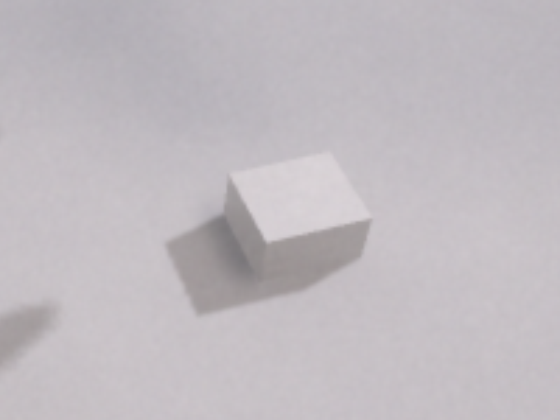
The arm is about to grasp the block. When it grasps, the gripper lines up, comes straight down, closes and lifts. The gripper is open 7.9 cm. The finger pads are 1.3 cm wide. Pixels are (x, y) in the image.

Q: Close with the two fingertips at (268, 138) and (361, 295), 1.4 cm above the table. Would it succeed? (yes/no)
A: yes
